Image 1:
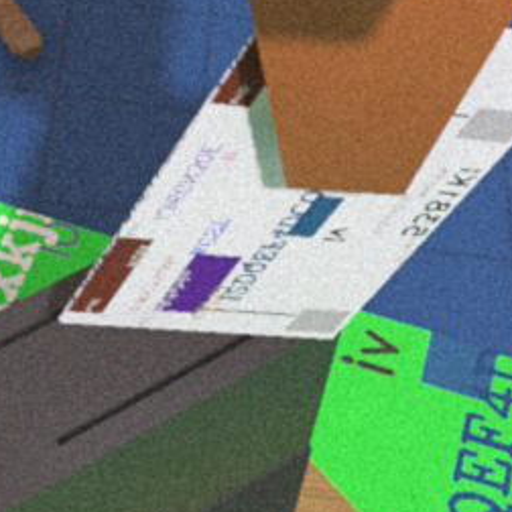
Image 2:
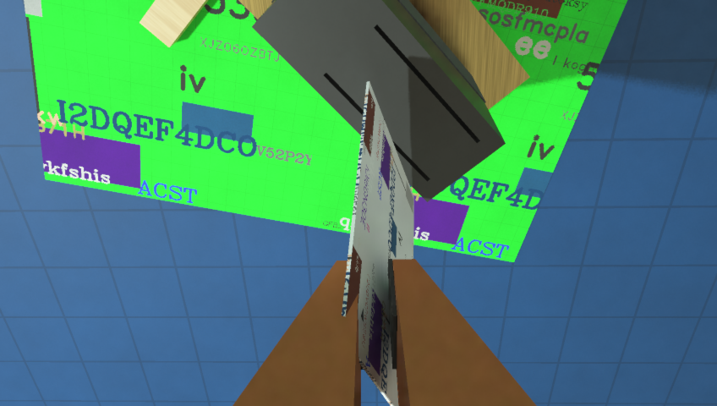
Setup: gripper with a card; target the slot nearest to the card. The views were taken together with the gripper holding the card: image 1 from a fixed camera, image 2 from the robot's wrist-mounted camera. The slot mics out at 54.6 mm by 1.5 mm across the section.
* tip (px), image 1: (199,329)
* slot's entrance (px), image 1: (180,373)
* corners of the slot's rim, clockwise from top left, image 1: (58,437), (289,309), (294,314), (63,443)
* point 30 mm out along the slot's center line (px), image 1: (199,265)
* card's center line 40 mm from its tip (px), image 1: (300,203)
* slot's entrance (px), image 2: (379,129)
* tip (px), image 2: (392,144)
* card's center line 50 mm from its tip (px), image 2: (387,265)
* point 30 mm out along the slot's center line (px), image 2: (380,168)
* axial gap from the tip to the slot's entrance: 7.8 mm
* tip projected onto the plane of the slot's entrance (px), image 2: (392,135)
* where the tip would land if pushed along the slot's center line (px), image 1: (194,355)
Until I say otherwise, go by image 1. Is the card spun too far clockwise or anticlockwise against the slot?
clockwise
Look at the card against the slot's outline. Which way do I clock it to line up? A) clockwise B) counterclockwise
B
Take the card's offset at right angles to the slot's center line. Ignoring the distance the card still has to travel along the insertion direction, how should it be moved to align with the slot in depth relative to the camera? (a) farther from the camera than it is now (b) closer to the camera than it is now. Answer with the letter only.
b
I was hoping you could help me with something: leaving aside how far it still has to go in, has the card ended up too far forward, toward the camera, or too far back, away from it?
back
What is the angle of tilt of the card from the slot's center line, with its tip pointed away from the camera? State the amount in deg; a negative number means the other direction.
2
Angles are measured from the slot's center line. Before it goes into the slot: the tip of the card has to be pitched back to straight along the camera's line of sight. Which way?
Toward the lens
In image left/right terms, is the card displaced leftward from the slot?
No
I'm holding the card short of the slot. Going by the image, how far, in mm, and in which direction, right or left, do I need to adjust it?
1.8 mm, left
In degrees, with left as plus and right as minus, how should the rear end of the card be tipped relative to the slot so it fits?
+18°
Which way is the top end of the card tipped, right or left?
It's tipped right.
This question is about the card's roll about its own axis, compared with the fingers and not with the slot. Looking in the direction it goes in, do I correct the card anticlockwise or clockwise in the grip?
clockwise
